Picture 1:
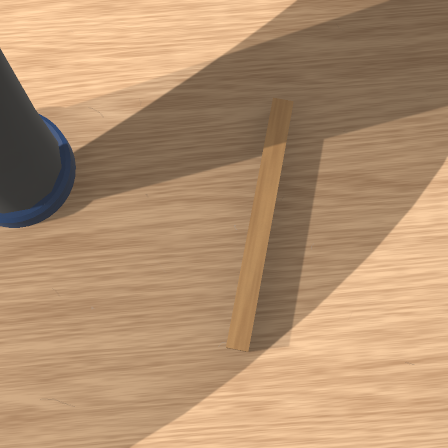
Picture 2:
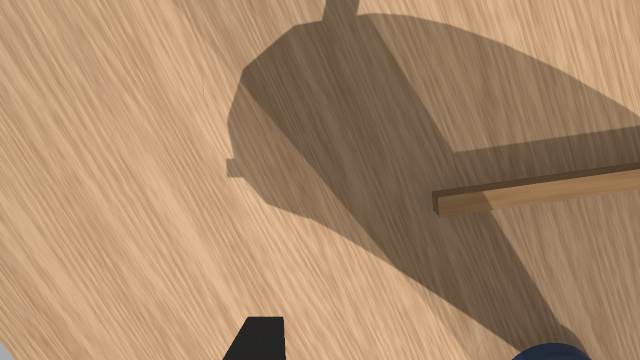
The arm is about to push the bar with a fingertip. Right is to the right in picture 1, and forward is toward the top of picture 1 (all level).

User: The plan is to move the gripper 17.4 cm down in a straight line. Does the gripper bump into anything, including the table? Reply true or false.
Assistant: true
